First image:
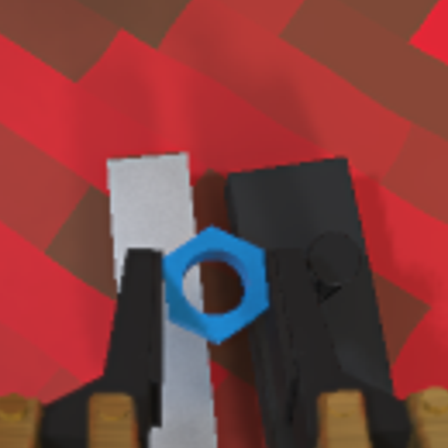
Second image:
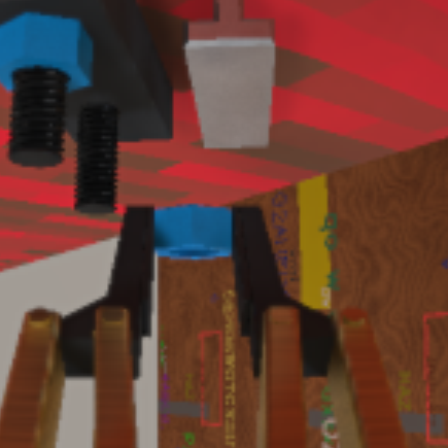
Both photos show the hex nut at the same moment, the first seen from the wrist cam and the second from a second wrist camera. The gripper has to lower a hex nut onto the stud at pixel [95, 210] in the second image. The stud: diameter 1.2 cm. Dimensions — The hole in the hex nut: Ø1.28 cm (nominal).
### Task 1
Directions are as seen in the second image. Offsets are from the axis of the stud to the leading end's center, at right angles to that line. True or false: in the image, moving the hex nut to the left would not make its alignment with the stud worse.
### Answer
True

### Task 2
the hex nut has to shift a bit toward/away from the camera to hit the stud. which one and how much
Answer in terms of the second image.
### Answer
away, 8.1 mm

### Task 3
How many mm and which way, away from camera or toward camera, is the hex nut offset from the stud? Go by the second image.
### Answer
8.1 mm toward the camera.
